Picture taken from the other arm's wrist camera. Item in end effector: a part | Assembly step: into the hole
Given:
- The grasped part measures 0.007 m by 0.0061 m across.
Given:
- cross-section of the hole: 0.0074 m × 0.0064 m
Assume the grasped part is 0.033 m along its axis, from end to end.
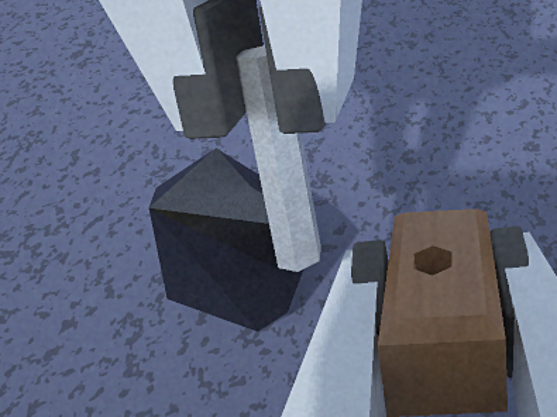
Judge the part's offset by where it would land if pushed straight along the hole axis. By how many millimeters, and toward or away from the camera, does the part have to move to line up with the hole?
1.9 mm away from the camera.
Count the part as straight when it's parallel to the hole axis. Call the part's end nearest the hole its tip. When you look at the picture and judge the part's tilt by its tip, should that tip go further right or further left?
The tip should go further left.
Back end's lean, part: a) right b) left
b
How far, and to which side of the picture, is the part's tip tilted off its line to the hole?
1.5° to the right
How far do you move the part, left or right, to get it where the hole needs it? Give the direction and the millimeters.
20.7 mm right
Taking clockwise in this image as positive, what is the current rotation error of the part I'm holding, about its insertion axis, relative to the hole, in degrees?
-8.4°
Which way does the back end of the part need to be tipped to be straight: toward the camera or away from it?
The back end needs to be tipped toward the camera.
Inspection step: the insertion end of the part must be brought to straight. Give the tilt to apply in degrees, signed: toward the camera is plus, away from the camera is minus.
-2.7°
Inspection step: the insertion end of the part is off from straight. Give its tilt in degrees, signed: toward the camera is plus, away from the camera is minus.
2.7°
